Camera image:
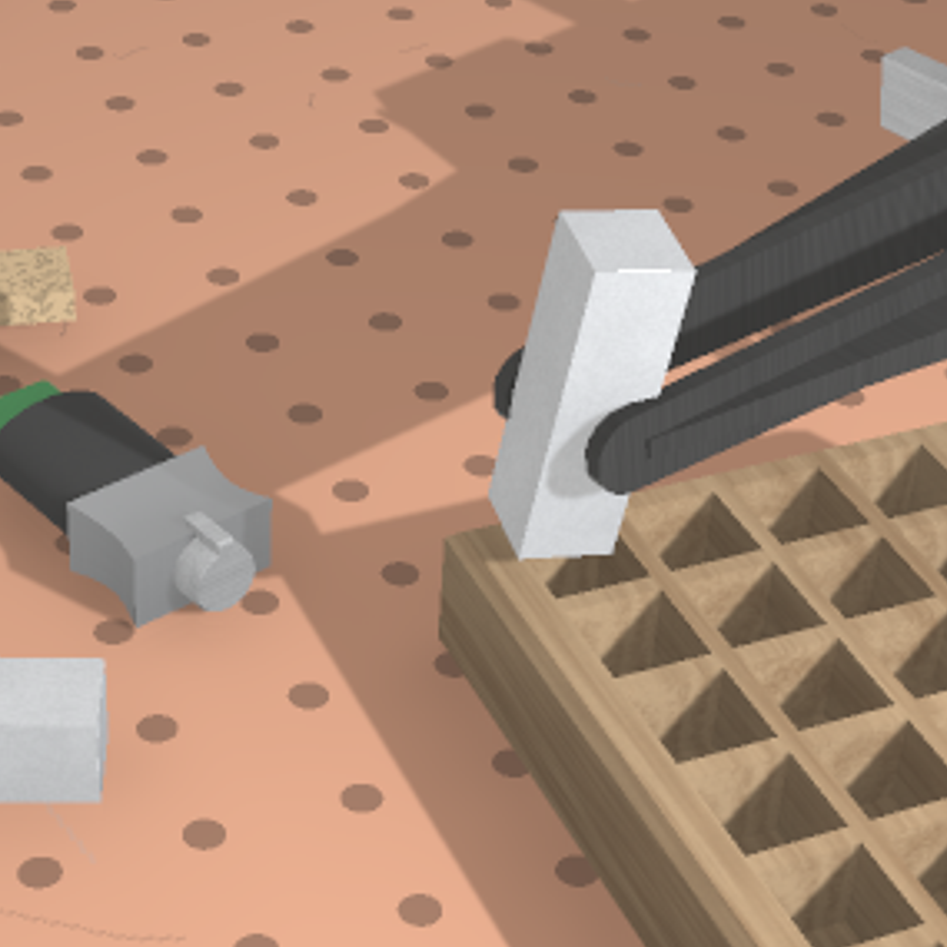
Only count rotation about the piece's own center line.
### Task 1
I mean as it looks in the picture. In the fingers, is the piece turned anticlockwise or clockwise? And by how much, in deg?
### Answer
17° clockwise
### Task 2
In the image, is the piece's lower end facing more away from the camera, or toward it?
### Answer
Away
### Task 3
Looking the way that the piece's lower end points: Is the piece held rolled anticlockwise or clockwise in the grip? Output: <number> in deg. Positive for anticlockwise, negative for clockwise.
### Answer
-17
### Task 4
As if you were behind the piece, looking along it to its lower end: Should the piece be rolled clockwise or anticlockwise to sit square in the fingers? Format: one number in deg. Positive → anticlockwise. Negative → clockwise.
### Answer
17
